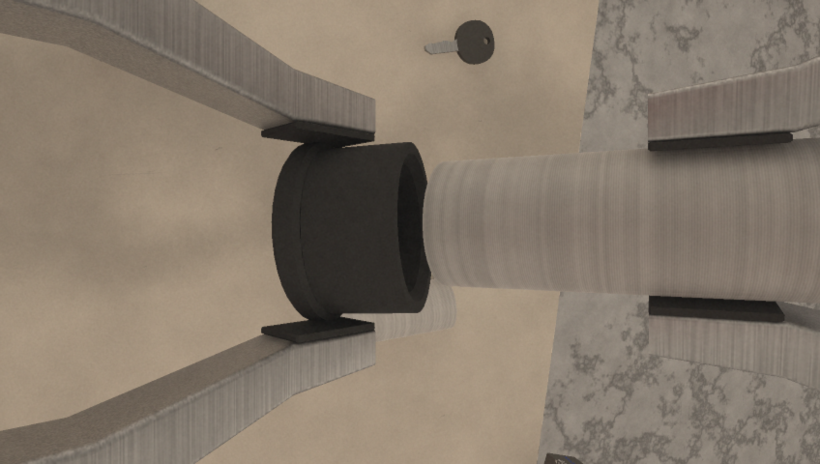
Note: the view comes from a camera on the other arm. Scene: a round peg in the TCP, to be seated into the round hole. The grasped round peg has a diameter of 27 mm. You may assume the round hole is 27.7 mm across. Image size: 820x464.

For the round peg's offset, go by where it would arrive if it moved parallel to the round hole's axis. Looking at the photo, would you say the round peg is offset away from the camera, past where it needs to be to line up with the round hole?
Yes

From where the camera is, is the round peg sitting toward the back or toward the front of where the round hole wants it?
back

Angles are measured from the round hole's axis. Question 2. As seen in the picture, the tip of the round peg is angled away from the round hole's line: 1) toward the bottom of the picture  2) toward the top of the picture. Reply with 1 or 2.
2

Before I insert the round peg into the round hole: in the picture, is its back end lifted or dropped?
Dropped

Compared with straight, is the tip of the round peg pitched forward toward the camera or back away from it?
The tip is pitched back away from the camera.

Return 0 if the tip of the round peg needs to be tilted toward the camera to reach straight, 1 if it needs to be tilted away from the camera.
0

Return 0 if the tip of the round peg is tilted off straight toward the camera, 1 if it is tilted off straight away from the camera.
1
